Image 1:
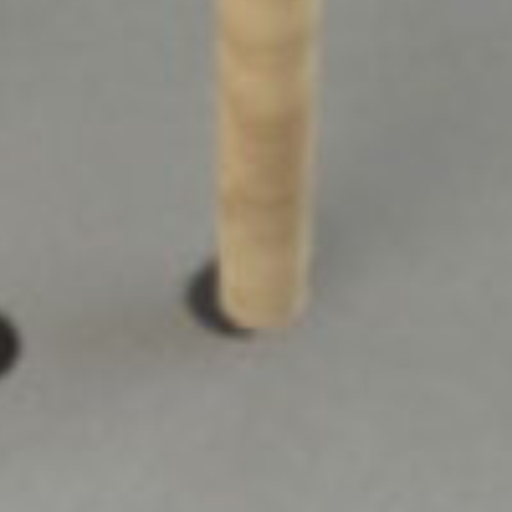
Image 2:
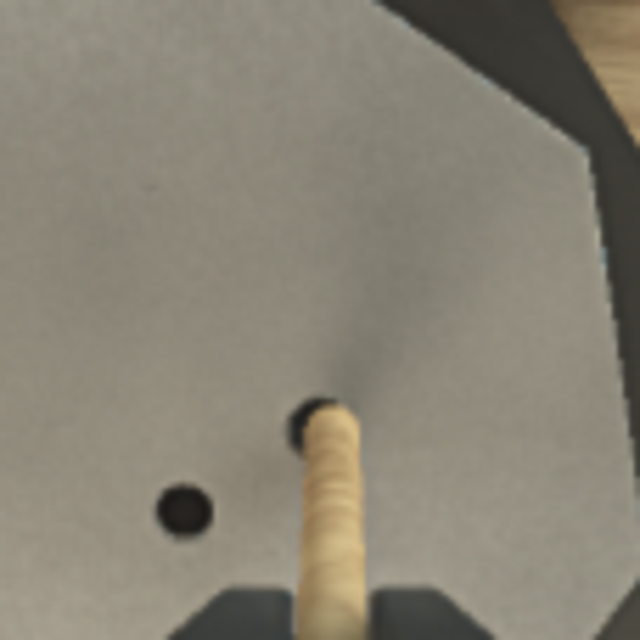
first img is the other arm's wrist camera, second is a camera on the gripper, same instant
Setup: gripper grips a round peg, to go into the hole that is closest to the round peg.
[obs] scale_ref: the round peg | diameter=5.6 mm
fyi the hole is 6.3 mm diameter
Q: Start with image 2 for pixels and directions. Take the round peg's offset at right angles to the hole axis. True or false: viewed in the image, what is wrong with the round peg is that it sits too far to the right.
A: True

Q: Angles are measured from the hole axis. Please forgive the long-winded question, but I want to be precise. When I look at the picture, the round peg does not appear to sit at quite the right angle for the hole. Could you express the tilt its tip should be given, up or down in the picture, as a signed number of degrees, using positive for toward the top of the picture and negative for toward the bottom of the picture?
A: -3°

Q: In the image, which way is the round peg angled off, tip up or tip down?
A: Tip up
